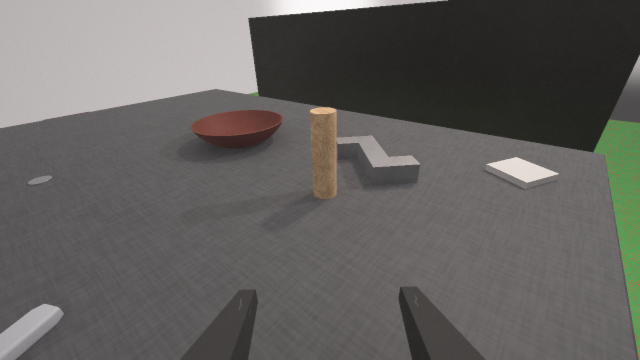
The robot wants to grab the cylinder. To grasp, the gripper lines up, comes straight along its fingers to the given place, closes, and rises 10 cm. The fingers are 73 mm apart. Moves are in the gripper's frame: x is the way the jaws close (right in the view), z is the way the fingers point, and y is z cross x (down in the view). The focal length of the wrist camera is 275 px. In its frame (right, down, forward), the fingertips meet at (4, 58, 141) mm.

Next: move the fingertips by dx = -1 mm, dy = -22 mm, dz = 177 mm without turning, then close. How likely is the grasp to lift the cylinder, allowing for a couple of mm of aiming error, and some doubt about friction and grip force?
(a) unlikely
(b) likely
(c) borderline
b

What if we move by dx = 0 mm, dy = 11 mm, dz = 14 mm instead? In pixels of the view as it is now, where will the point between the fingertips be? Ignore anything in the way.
(327, 286)

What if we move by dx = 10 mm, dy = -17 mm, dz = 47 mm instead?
(340, 212)

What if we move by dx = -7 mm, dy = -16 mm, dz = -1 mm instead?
(313, 272)

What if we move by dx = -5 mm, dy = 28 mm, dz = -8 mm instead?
(319, 341)

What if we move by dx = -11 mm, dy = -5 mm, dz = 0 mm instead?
(306, 287)

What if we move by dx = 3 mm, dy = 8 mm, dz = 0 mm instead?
(333, 303)
